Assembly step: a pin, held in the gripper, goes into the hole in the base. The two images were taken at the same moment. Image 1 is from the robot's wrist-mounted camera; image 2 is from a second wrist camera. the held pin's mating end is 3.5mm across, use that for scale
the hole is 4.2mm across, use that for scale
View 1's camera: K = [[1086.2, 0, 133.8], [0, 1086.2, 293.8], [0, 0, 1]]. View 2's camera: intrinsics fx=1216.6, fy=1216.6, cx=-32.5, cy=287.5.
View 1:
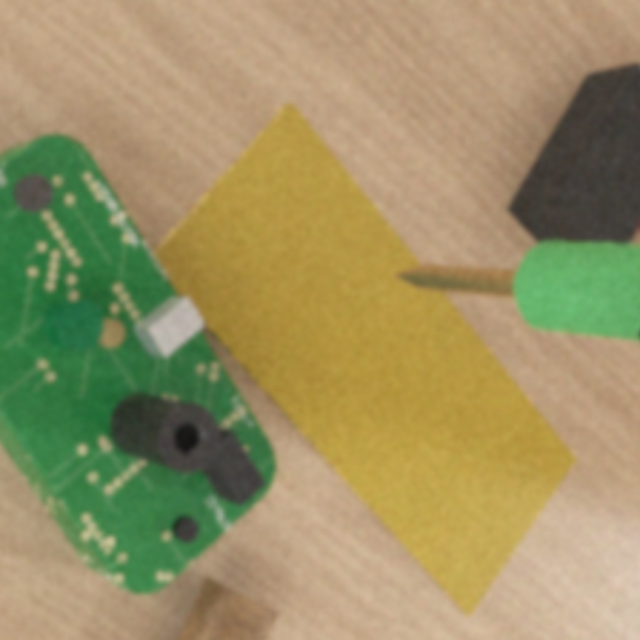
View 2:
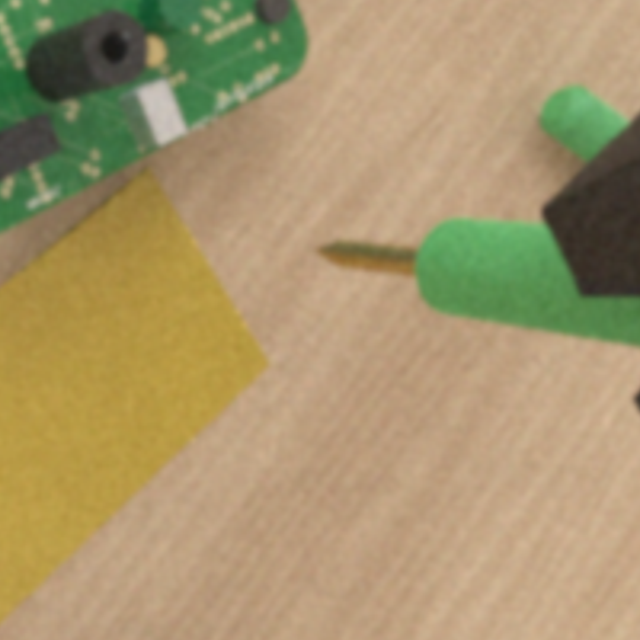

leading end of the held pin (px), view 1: (395, 275)
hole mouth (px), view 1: (188, 438)
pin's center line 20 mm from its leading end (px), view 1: (514, 283)
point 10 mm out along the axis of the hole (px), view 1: (223, 447)
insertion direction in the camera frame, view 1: [-0.42, -0.01, 0.91]
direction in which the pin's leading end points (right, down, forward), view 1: [-0.51, -0.07, 0.86]
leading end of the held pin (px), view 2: (316, 250)
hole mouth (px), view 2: (116, 47)
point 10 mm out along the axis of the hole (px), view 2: (158, 33)
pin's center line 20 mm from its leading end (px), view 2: (425, 263)
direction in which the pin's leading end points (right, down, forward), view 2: [-0.34, -0.10, 0.94]
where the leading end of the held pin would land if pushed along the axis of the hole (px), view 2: (236, 253)
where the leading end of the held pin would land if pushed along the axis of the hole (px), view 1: (327, 276)
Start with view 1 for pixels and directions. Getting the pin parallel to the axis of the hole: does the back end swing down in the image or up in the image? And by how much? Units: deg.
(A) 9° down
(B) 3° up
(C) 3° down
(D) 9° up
B
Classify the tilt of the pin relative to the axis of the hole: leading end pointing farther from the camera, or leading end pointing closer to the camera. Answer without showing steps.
closer
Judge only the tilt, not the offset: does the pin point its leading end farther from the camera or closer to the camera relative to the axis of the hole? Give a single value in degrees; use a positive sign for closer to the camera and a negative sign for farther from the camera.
6
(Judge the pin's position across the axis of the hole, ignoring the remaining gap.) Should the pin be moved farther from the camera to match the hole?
No
